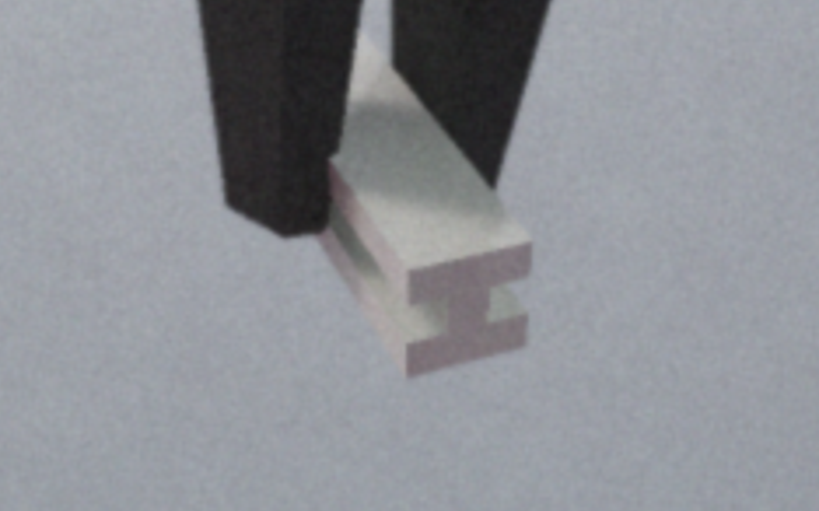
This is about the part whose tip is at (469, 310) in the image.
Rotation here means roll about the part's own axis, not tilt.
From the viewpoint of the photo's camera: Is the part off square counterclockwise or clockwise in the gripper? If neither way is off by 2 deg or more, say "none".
Counterclockwise
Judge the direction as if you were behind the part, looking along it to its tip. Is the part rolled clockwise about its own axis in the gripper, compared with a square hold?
Yes
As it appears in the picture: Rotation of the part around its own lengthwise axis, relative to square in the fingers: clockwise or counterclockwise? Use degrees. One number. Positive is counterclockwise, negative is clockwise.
13
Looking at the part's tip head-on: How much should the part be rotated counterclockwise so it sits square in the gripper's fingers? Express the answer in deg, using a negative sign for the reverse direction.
-13
